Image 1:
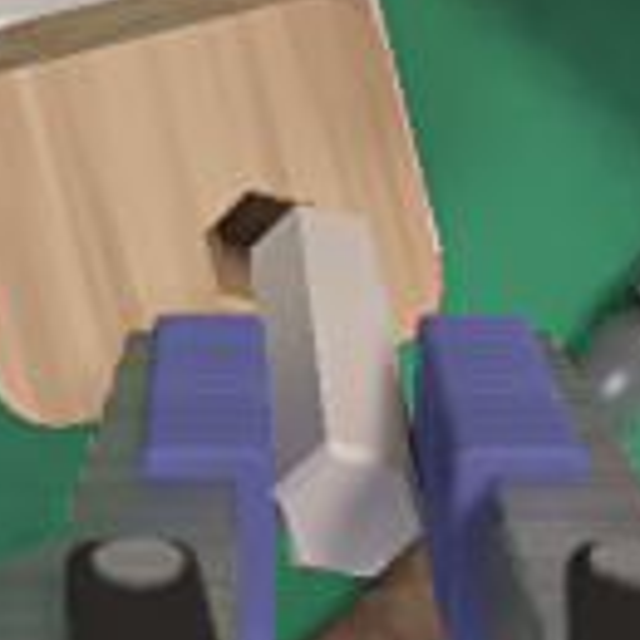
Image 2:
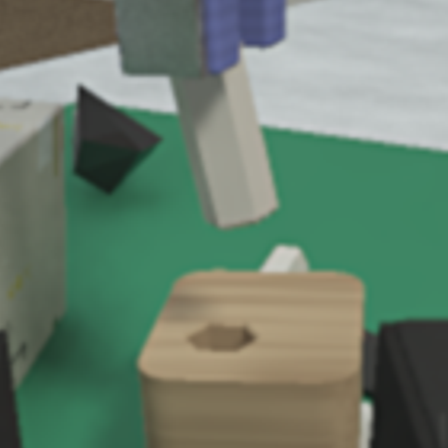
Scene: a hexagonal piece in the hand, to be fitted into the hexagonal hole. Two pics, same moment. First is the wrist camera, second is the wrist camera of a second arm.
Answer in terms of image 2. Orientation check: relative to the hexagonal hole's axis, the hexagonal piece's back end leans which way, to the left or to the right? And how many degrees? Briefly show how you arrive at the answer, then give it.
Leading end at x=242, y=218
20 mm back along its center line: x=210, y=87
If it were straight, that would be at x=236, y=84
The difference has a component of 26.2 px to the left
At about 7.01 px/mm, that's 26.2 / 7.01 = 3.7 mm
Its back end leans asin(3.7 / 20) = 11° that way, so its leading end points to the right
So: 11° left

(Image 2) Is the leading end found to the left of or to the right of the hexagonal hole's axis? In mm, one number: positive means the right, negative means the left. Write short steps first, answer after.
Leading end at x=242, y=218, hexagonal hole at x=221, y=335
Gap along the axis ≈ 22.2 mm
Pushed straight in, it lands at x=247, y=350
Its miss has a component of 25.3 px to the right
Scale that way ≈ 6.17 px/mm
Offset = 25.3 / 6.17 = 4.1 mm
So: 4.1

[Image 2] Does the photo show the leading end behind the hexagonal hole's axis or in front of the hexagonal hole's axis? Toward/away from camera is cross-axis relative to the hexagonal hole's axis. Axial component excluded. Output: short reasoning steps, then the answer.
Image 2: leading end at x=242, y=218, hexagonal hole at x=221, y=335
Image 1: leading end at x=315, y=258, hexagonal hole at x=265, y=252
Let g be the gap along the axis, d the offset away from image 2's camera, and s the offset to the right in image 2
s ≈ 4.1 mm
In image 2 it looks 17.5 mm out along the axis: 0.9 g + 0.43 d - 0.01 s = 17.5
In image 1 it looks 4.2 mm across the axis (right is positive): -0.94 d - 0.34 s = 4.2
Solving: g = 22.3 mm, d = -6.0 mm
So: In front

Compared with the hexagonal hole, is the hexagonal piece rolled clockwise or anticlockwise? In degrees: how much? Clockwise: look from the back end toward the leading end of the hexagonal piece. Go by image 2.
2° anticlockwise
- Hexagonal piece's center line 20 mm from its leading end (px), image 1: x=333, y=386
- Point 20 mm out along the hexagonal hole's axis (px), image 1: x=268, y=320
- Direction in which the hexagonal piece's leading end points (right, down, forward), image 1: [-0.03, -0.34, 0.94]
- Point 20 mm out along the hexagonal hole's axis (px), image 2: x=215, y=220
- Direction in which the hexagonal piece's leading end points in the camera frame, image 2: [0.24, 0.90, 0.36]
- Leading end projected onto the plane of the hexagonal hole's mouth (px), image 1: x=306, y=189

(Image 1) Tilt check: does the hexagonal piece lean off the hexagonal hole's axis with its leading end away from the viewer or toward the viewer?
Toward
